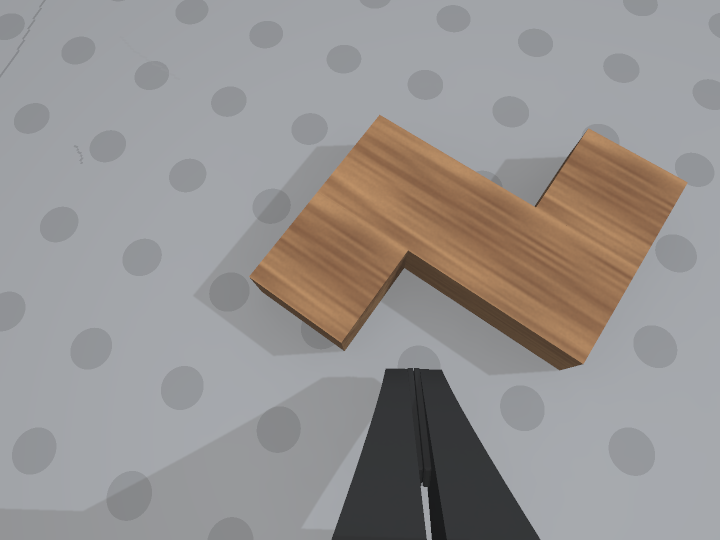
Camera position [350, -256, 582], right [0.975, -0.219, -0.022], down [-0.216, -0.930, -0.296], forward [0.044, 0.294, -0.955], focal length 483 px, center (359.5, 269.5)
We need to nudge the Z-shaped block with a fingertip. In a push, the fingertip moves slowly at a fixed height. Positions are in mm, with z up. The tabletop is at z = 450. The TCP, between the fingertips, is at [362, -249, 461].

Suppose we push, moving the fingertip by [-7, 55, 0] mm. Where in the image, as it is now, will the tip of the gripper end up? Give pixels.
[336, 184]

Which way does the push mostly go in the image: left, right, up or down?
up

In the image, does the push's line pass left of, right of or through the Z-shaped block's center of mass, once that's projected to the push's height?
Left of it

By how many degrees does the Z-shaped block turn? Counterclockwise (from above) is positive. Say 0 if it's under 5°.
-37
